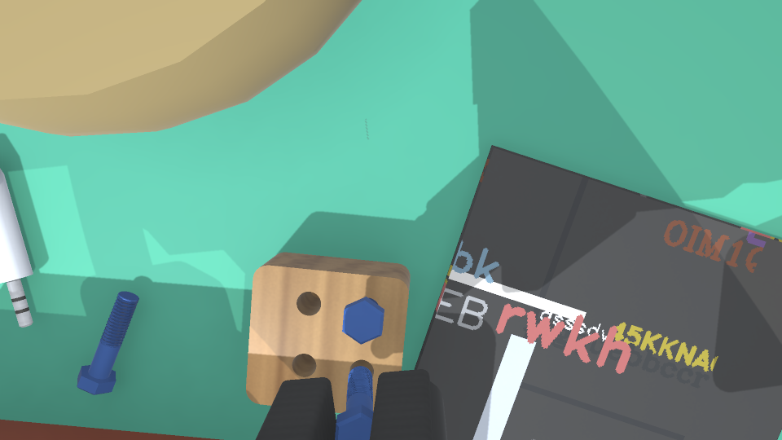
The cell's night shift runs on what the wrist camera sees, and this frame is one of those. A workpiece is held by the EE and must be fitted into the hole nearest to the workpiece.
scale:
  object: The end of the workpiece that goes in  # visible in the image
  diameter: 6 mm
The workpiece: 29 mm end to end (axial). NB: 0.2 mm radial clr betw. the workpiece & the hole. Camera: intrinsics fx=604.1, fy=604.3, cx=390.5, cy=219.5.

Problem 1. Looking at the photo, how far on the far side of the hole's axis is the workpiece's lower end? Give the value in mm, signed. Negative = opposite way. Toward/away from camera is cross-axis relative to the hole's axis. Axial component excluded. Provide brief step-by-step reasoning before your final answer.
Tip at [360, 376], hole at [361, 371]
Gap along the axis ≈ 7.9 mm
Pushed straight in, it lands at [363, 365]
Its miss has a component of 6.6 px closer to the camera
Scale that way ≈ 3.73 px/mm
Offset = 6.6 / 3.73 = 1.8 mm
Answer: -1.8
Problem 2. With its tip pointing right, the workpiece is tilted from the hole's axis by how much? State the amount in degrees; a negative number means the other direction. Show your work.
Tip at [360, 376]
20 mm back along its center line: [359, 416]
If it were straight, that would be at [350, 412]
The difference has a component of 9.4 px right
At about 4.74 px/mm, that's 9.4 / 4.74 = 2.0 mm
Its tail end leans asin(2.0 / 20) = 6° that way, so its tip points left
Answer: -6
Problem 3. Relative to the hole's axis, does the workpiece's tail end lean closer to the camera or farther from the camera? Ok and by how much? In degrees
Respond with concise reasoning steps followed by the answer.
If it were straight, the workpiece would be seen about 22° from end-on
It's seen about 24° from end-on
Its tail end leans 24 - 22 = 2° farther from the camera, so its tip points closer to the camera
Answer: Farther, 2 deg
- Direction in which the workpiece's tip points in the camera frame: [-0.04, -0.16, 0.99]
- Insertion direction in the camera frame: [0.05, -0.12, 0.99]
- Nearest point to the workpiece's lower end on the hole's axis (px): [358, 383]
